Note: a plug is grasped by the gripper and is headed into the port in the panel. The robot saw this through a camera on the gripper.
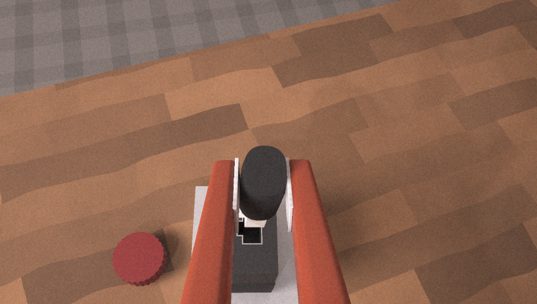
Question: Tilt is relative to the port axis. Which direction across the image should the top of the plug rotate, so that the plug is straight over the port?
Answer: Left
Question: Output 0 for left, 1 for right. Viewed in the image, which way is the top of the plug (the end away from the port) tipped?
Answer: 1
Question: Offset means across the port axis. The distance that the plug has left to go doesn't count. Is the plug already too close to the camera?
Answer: Yes
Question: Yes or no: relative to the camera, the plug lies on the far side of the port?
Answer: No
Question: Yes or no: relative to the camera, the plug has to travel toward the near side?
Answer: No
